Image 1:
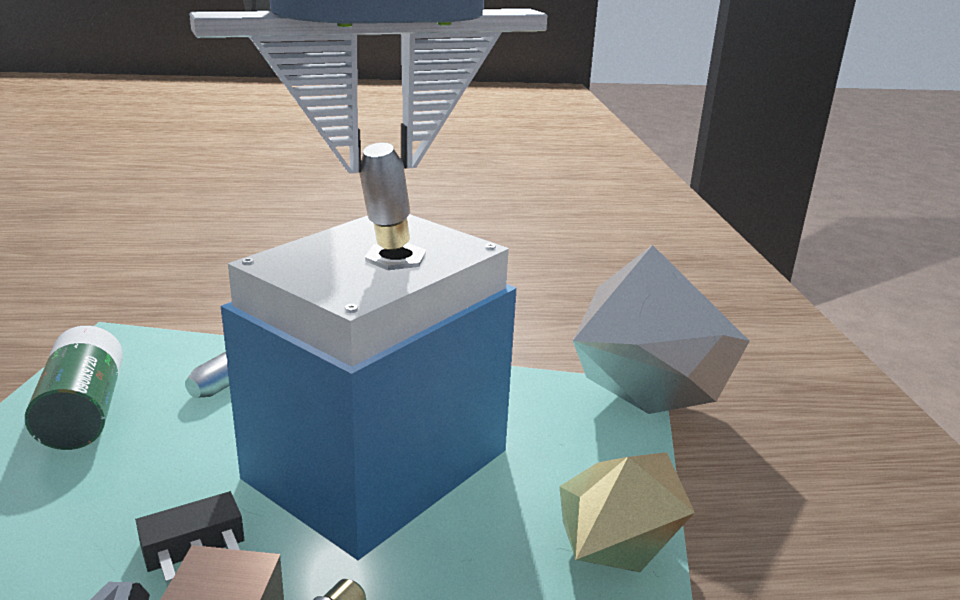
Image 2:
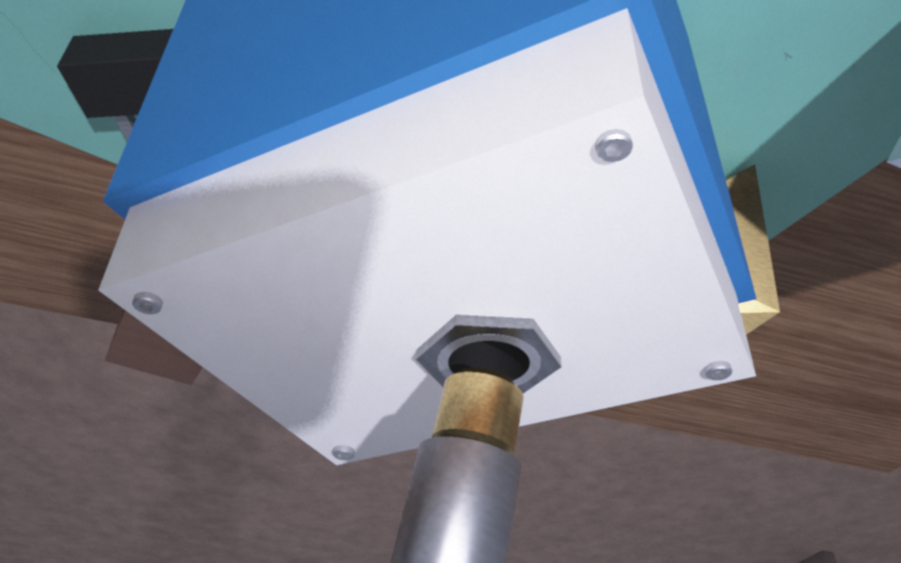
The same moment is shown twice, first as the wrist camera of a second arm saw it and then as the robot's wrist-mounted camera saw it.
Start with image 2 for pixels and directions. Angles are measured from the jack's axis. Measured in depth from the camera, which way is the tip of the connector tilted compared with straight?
Toward the camera

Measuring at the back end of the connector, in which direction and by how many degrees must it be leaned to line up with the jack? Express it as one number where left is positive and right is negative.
-10.7°

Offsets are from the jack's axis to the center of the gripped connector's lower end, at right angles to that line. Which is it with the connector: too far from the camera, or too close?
Too close to the camera, 0.7 mm.

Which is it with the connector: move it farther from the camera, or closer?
Move it farther from the camera, 0.7 mm.

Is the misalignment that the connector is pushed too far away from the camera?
No
